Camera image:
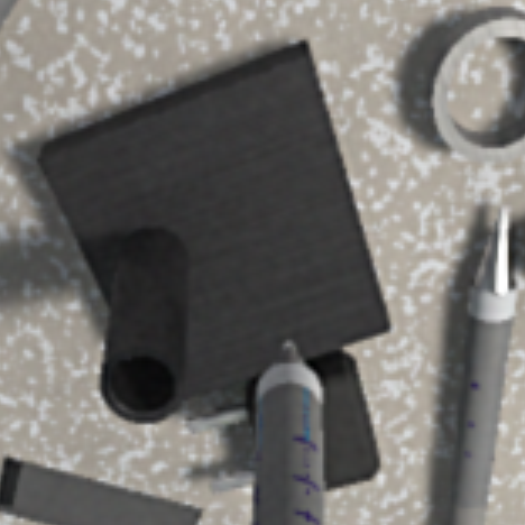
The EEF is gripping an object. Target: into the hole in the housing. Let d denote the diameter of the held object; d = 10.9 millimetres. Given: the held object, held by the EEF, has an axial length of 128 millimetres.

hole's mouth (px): (142, 386)
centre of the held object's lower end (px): (289, 343)
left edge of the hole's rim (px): (110, 386)
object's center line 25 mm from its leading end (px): (289, 414)
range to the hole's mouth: 22.0 cm
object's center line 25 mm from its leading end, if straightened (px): (296, 415)
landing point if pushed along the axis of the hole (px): (289, 342)

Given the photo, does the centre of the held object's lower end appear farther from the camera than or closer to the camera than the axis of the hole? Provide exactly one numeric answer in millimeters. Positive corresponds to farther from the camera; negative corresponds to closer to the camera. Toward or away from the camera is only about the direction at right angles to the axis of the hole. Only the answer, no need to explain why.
-9

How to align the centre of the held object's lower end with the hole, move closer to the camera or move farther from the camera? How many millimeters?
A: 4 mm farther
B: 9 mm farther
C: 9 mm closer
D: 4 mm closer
B
